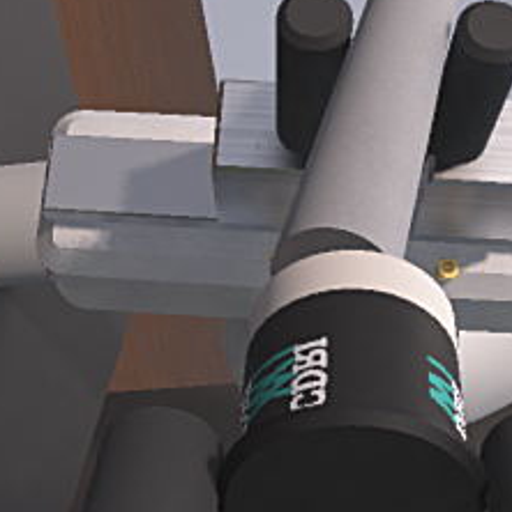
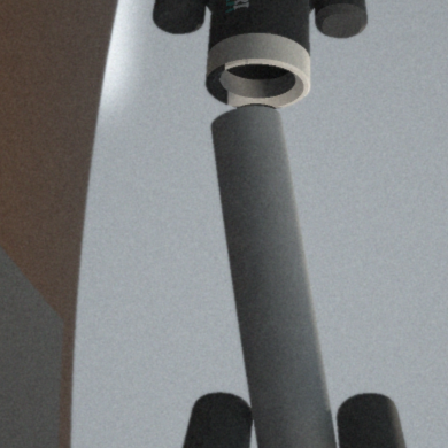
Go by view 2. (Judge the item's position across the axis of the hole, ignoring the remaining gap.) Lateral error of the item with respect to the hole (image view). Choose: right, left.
Left
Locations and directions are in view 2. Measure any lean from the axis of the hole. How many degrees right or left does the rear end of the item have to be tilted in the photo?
9° left.
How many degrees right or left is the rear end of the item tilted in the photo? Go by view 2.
9° right.
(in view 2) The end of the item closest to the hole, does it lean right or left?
It leans left.
